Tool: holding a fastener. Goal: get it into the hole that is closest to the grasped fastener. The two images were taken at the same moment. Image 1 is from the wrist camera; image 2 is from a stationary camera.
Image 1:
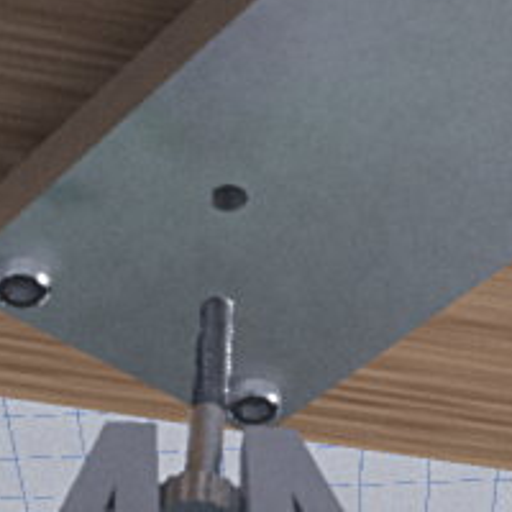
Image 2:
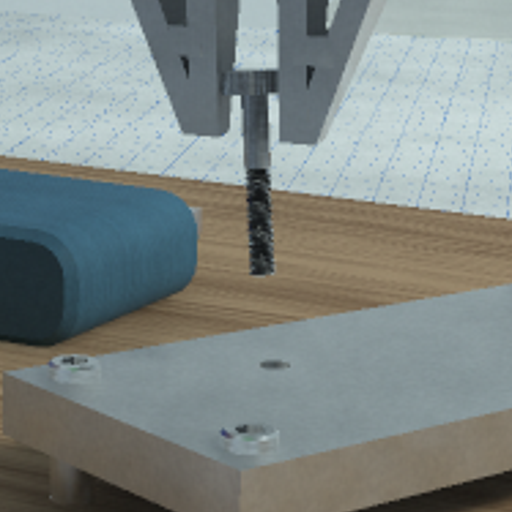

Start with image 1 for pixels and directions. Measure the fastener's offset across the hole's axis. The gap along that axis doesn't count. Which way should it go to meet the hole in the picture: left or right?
Right
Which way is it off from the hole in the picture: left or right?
Left
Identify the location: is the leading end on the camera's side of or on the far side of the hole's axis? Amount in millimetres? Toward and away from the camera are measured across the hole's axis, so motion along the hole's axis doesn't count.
1.9 mm to the far side
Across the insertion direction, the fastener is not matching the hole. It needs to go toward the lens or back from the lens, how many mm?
Toward the lens, 1.9 mm.
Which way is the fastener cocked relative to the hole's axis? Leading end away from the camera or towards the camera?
away
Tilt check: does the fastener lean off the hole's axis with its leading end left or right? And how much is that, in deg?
5° right
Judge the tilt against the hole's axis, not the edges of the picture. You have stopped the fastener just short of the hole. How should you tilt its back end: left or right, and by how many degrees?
Right, 5°
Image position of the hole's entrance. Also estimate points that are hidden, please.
(228, 198)
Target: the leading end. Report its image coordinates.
(217, 306)
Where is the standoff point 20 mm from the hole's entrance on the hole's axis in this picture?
(236, 379)
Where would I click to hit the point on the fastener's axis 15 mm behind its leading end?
(204, 447)
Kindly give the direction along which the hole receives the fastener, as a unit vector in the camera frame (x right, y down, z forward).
[0.00, -0.58, 0.81]
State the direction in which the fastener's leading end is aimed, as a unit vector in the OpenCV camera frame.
[0.10, -0.51, 0.85]
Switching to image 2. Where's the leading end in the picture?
(262, 274)
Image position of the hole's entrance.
(274, 365)
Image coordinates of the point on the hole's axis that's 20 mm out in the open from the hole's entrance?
(280, 191)
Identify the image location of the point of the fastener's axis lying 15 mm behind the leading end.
(256, 139)
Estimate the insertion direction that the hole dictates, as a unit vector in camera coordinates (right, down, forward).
[-0.05, 0.97, 0.25]
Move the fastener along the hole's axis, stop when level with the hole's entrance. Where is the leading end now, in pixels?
(259, 368)
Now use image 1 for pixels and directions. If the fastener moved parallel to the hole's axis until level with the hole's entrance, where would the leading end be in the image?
(213, 212)
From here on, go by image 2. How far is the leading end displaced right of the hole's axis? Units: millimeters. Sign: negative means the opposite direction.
-1.7
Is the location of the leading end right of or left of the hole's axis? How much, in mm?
1.7 mm left
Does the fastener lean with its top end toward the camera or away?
away
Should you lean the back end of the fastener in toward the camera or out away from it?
toward
